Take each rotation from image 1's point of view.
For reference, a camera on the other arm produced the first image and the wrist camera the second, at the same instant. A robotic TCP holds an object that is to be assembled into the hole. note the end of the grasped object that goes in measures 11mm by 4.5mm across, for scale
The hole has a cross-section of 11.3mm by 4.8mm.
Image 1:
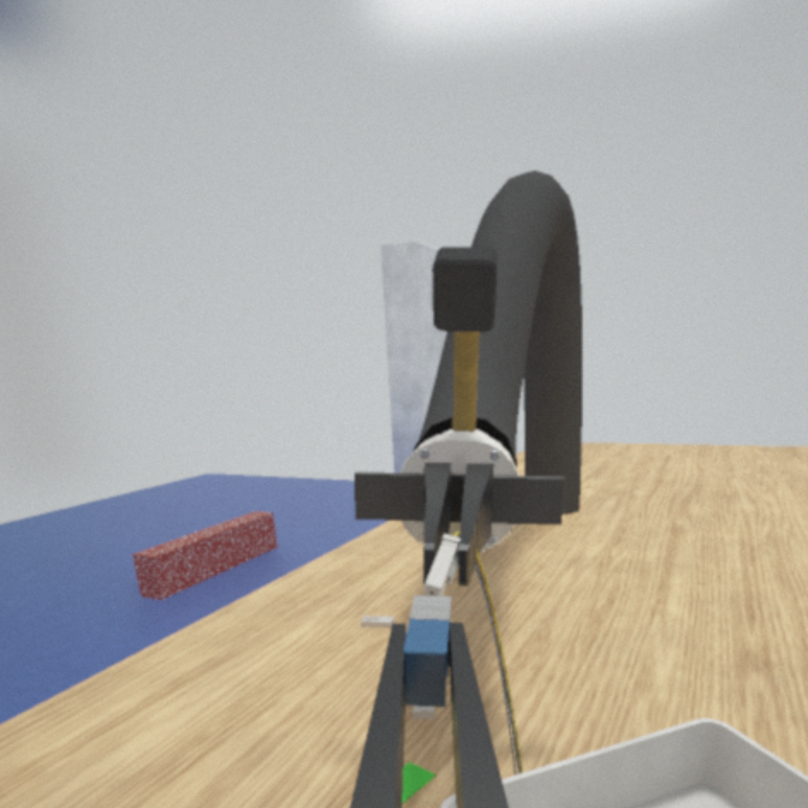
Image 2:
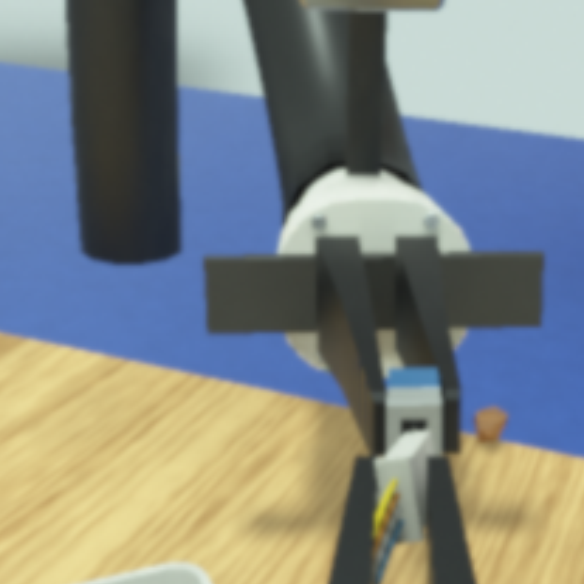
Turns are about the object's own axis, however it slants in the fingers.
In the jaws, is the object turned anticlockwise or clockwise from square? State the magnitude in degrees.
10° clockwise
